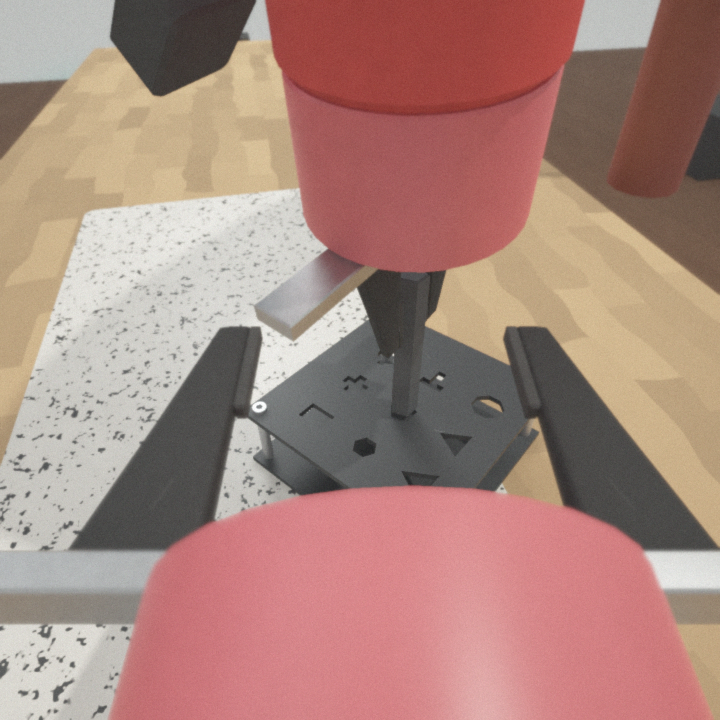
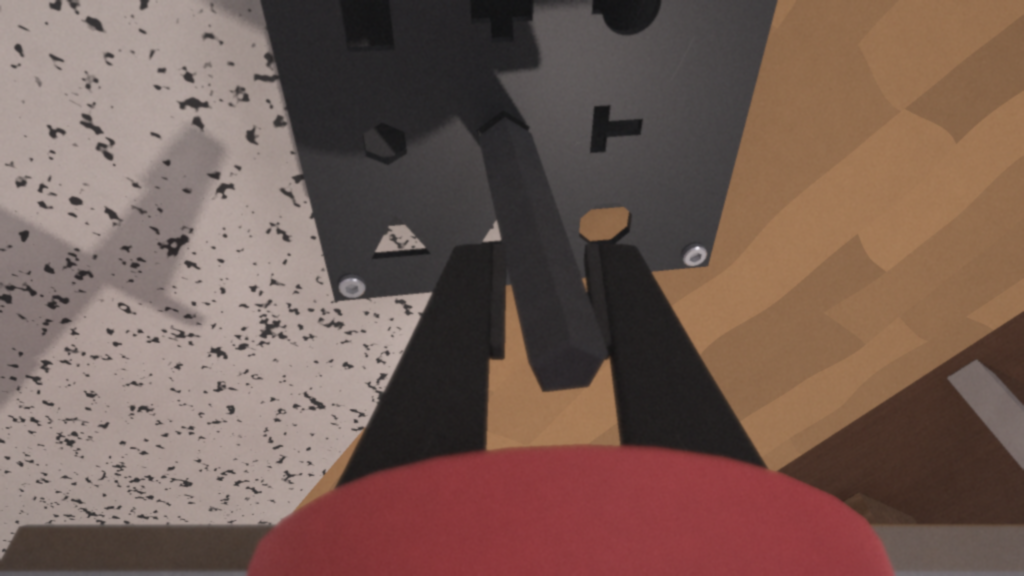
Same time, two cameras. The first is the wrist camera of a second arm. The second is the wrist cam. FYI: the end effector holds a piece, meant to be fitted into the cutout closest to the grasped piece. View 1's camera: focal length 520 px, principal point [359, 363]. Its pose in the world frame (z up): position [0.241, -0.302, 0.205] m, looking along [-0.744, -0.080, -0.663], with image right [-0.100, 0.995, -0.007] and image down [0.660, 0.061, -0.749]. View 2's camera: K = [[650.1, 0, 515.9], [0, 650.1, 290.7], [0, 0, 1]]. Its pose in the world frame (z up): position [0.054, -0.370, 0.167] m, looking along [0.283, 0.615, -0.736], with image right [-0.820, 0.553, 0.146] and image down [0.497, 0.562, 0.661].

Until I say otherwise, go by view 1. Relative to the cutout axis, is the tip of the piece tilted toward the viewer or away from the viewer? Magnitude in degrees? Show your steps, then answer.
Tip at [402, 407]
50 mm back along its center line: [409, 315]
If it were straight, that would be at [409, 316]
The difference has a component of 0.3 px away from the viewer
At about 1.56 px/mm, that's 0.3 / 1.56 = 0.2 mm
Its tail end leans asin(0.2 / 50) = 0° that way
=> 0°
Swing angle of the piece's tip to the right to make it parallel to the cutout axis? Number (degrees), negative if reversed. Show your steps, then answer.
Tip at [402, 407]
50 mm back along its center line: [409, 315]
If it were straight, that would be at [409, 316]
The difference has a component of 0.3 px to the right
At about 2.65 px/mm, that's 0.3 / 2.65 = 0.1 mm
Its tail end leans asin(0.1 / 50) = 0° that way
=> 0
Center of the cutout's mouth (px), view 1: [402, 411]
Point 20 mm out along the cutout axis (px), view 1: [404, 378]
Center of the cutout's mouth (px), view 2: [503, 136]
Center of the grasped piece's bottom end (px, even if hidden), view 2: [504, 141]
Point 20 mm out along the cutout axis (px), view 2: [516, 183]
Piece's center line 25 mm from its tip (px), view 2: [522, 203]
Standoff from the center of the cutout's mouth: 2.3 mm
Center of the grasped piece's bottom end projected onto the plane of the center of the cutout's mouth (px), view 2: [503, 136]
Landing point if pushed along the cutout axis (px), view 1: [402, 411]
